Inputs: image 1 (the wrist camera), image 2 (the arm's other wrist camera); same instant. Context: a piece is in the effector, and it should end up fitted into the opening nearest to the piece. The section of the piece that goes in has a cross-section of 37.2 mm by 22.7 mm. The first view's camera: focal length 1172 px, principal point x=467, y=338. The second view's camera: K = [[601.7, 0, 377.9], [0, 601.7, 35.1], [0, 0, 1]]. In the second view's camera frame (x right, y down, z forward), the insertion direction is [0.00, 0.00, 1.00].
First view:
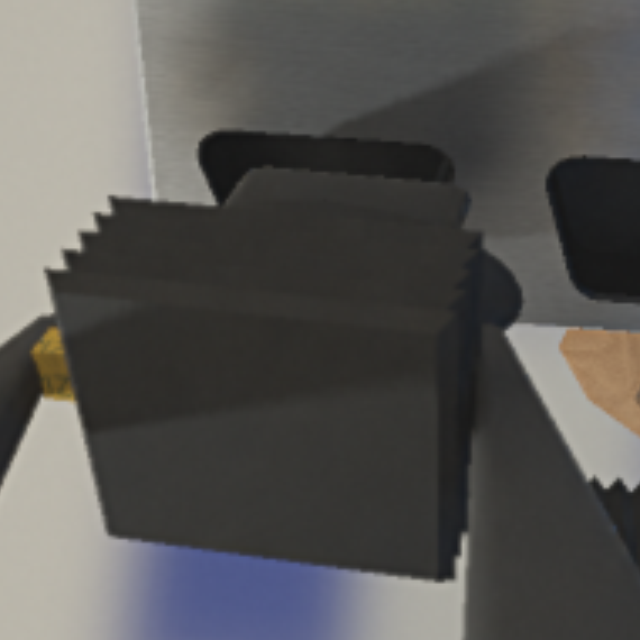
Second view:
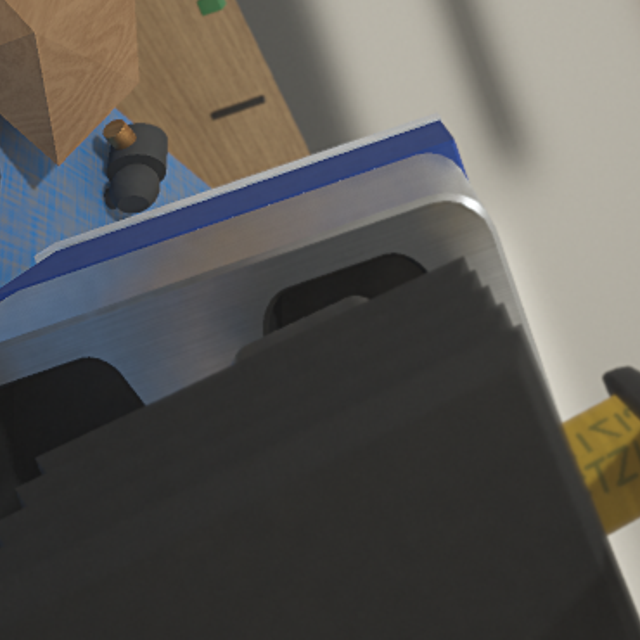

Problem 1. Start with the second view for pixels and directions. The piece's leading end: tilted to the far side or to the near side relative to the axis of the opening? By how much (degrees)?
far side, 3 degrees

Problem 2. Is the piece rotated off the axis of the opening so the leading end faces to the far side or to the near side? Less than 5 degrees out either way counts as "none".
none

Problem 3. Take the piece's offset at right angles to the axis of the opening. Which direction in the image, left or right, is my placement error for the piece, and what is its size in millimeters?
Left, 6 mm

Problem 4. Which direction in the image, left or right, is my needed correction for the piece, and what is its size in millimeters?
Right, 6 mm

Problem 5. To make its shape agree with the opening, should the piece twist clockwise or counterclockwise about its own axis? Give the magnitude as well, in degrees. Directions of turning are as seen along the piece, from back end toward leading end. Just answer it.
clockwise, 3 degrees

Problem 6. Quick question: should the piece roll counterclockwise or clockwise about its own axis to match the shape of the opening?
clockwise

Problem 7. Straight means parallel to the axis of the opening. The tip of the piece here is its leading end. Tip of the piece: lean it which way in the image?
Right

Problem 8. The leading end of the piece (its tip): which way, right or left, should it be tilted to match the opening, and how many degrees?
Right, 7°

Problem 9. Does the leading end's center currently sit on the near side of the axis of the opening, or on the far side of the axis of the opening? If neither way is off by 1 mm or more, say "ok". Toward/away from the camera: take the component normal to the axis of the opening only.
far side
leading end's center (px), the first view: x=361, y=234
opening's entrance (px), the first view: x=326, y=212
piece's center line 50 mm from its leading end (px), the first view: x=267, y=424
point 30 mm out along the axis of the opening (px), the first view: x=300, y=312
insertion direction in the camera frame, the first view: [0.03, -0.59, 0.81]
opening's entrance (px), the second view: x=360, y=345
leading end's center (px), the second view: x=322, y=379
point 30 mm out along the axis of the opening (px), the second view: x=354, y=465
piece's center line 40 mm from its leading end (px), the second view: x=338, y=584
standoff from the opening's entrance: 0.007 m
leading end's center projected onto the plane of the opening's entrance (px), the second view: x=326, y=358
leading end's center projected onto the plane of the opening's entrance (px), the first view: x=365, y=213
